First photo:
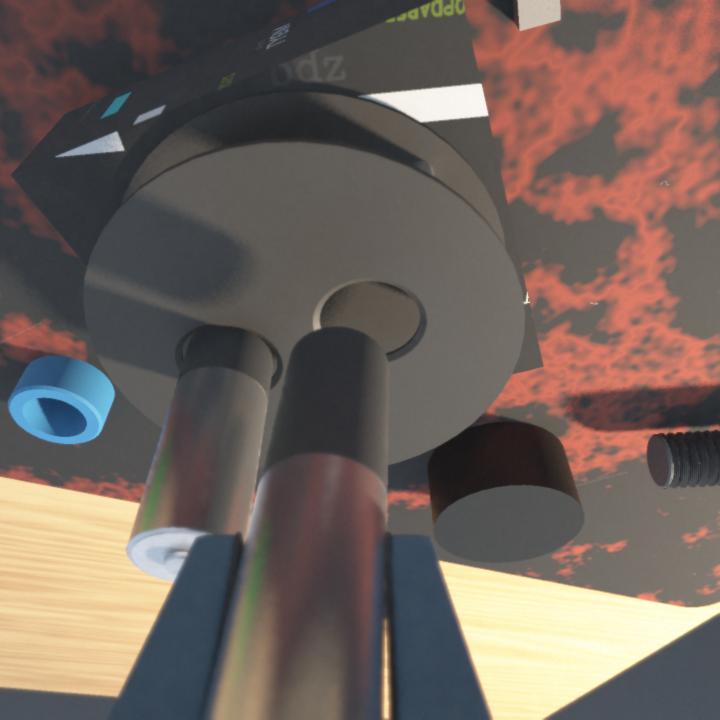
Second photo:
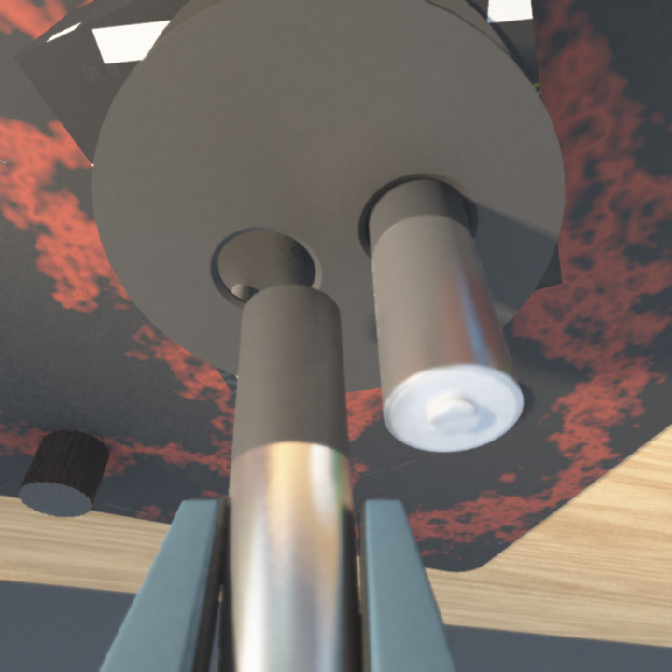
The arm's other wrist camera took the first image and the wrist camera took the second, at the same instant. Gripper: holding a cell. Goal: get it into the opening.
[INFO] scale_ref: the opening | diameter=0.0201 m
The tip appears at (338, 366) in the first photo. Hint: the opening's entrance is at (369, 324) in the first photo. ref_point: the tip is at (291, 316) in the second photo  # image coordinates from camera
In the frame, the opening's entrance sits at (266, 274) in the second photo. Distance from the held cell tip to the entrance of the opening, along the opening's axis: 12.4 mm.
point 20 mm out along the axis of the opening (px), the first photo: (371, 399)
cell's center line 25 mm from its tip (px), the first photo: (326, 468)
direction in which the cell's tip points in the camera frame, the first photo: [0.05, -0.60, 0.80]
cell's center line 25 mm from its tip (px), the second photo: (291, 435)
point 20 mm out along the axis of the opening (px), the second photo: (256, 343)
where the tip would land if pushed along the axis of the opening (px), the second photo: (295, 275)
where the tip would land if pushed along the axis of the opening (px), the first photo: (340, 322)

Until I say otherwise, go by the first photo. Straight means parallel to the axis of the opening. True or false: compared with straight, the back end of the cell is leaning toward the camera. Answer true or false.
true

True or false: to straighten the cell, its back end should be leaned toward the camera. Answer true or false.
false

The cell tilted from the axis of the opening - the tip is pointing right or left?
right

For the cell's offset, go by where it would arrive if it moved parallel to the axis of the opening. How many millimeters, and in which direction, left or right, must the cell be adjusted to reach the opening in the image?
5.8 mm, right

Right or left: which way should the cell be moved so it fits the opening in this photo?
right

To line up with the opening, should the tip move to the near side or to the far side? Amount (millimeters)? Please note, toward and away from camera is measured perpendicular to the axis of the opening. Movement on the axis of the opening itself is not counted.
0.3 mm to the far side

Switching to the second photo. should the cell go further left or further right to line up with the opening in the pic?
further left

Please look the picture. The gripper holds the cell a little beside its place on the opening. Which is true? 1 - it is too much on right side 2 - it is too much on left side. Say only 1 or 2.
1
